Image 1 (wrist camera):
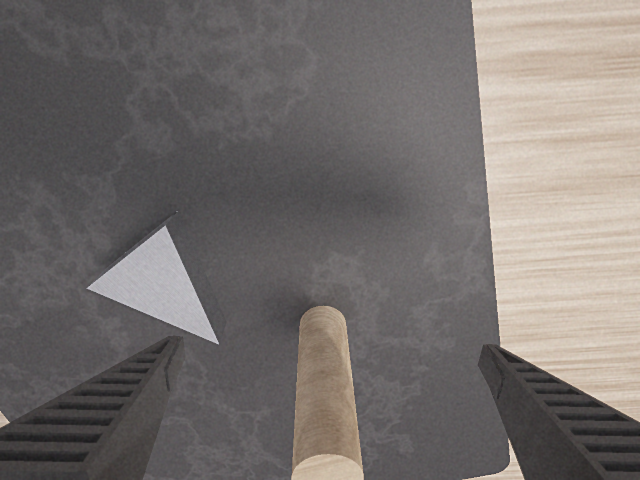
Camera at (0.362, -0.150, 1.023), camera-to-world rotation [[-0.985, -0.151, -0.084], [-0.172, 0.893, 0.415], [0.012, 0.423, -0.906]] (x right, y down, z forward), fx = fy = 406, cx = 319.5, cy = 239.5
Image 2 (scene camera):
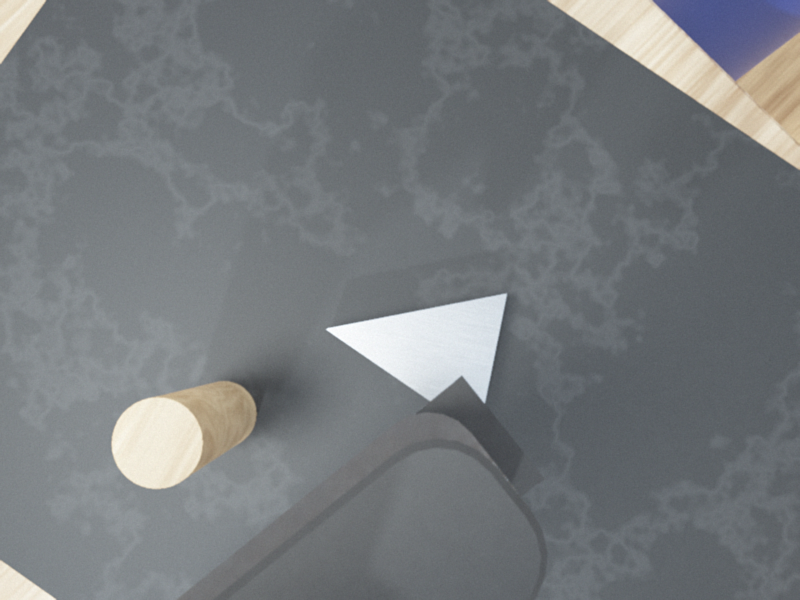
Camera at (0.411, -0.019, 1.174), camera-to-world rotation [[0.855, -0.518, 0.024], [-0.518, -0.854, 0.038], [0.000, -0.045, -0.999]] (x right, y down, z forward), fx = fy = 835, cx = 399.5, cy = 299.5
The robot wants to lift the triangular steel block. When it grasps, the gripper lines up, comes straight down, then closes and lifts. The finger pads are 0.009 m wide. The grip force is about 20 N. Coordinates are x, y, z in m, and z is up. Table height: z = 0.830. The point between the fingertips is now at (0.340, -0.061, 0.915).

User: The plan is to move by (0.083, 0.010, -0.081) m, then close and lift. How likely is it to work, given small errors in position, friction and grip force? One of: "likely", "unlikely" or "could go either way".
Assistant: could go either way
